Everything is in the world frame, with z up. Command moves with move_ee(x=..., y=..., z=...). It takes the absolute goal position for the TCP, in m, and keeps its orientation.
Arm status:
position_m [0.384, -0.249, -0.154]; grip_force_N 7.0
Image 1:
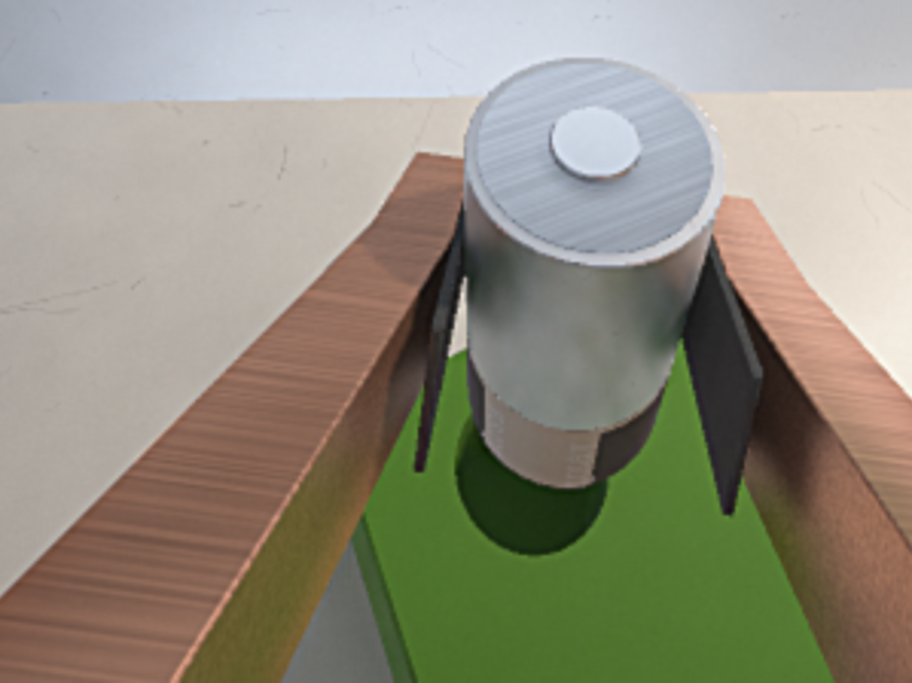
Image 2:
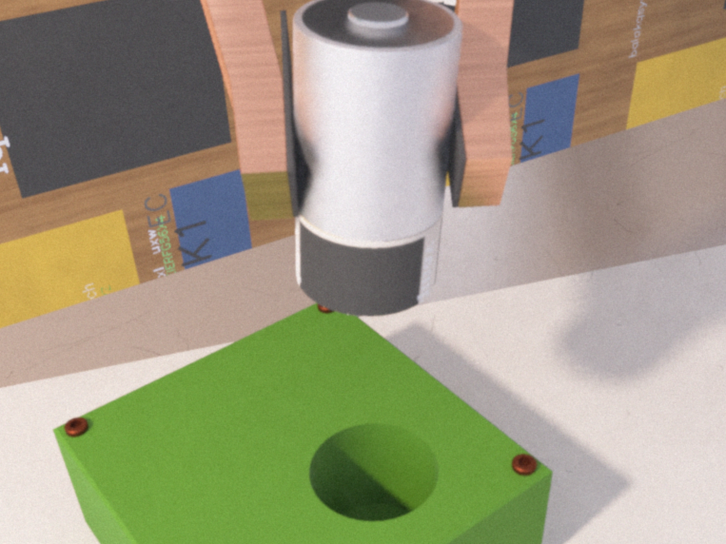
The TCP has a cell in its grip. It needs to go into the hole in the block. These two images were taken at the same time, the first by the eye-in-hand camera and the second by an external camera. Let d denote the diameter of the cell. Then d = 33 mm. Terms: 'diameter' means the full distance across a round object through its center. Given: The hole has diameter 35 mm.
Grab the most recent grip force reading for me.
7.0 N

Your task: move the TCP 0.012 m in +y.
move_ee(x=0.384, y=-0.237, z=-0.154)
